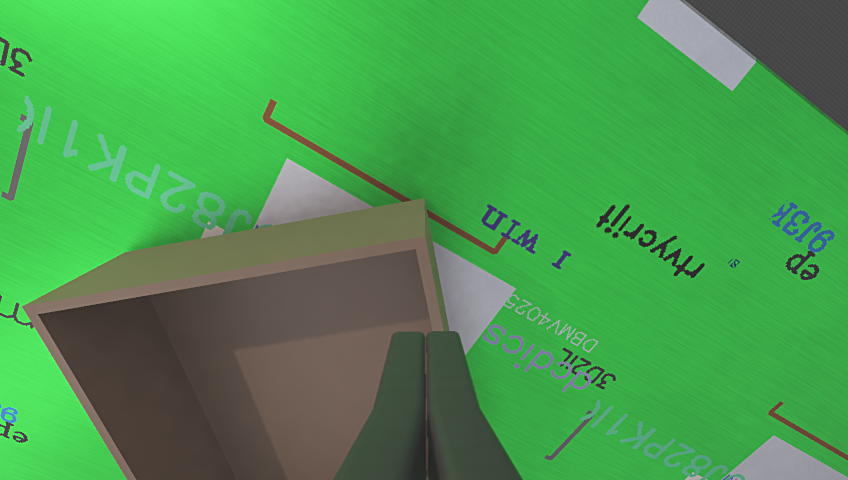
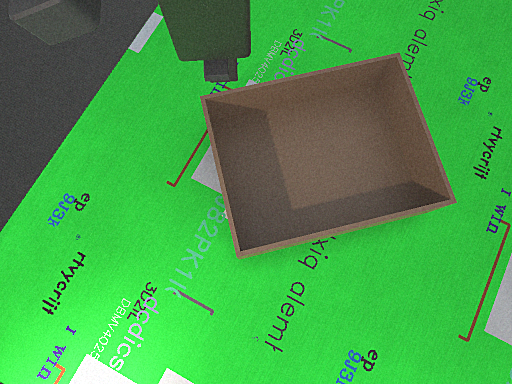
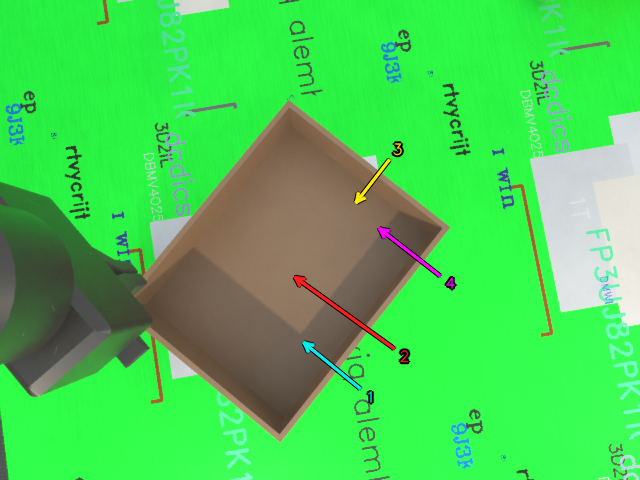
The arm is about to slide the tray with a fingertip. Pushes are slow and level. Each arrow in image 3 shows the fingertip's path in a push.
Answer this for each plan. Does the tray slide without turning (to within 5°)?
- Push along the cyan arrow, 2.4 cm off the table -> No.
